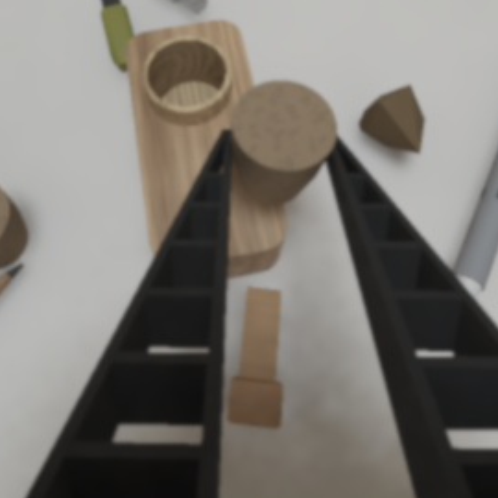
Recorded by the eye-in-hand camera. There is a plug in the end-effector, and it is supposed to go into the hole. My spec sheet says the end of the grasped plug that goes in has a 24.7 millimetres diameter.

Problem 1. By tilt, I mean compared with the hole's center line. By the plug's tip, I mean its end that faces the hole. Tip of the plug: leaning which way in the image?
Left
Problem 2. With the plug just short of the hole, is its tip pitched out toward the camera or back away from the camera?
Out toward the camera
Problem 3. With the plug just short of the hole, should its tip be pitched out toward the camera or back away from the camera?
Back away from the camera
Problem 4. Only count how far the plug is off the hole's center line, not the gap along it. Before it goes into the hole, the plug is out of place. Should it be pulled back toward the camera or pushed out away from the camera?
Pushed out
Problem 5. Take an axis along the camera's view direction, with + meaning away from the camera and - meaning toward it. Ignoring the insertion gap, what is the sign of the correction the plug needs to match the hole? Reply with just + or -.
+
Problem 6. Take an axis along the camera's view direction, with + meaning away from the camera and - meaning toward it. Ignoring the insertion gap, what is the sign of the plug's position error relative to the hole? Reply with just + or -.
-
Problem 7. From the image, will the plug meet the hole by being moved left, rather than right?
Yes
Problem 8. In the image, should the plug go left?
Yes
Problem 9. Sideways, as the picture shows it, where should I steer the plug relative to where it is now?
Further left
